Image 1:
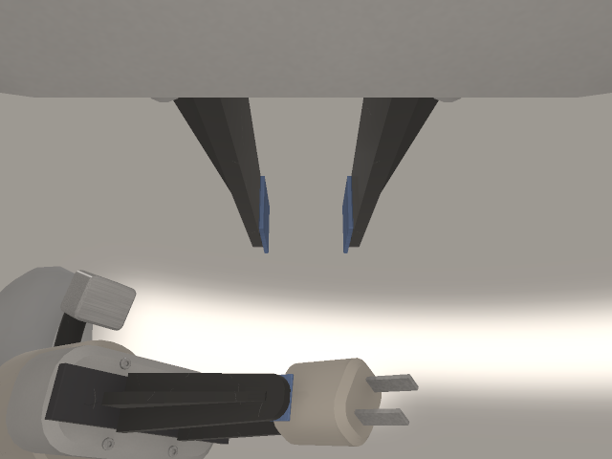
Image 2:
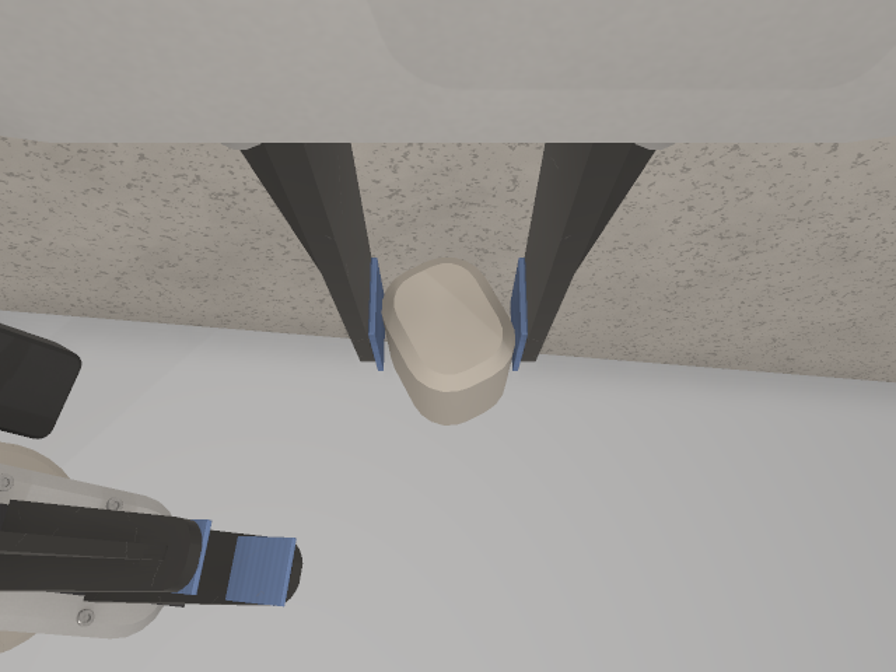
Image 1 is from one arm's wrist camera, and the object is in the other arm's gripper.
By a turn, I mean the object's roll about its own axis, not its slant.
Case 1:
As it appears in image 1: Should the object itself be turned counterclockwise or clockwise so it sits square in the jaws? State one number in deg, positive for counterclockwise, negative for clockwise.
28
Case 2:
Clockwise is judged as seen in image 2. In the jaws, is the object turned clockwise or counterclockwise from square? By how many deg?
counterclockwise, 28 degrees
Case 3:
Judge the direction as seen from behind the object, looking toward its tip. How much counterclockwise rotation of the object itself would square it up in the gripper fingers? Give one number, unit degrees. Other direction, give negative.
-28
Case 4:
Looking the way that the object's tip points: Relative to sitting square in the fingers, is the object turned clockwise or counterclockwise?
counterclockwise
